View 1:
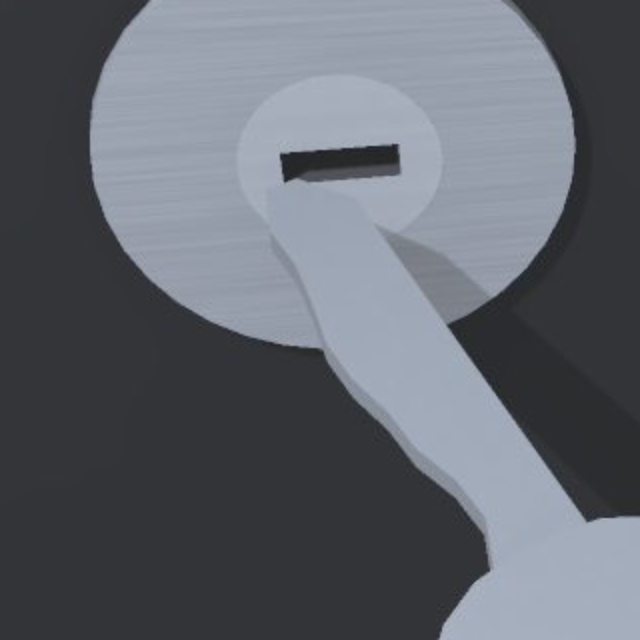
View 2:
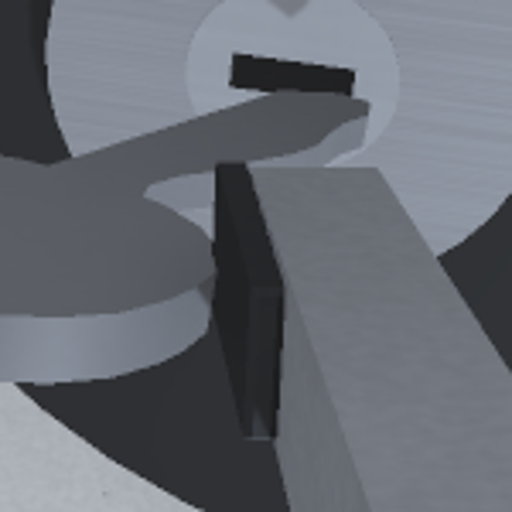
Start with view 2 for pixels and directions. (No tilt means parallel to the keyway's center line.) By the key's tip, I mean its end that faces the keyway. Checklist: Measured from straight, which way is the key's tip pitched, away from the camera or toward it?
The tip is pitched 15° away from the camera.

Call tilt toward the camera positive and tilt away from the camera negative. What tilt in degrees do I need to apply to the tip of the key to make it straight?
+15°

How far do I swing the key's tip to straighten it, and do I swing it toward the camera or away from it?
15°, toward the camera

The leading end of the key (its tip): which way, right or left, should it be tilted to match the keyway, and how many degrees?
Left, 23°

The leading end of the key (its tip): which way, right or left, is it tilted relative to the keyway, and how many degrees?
Right, 23°

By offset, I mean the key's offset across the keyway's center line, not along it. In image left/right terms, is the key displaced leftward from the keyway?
No

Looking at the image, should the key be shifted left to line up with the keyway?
Yes

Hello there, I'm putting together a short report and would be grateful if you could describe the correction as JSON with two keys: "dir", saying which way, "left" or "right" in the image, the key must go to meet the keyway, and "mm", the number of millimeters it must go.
{"dir": "left", "mm": 4}
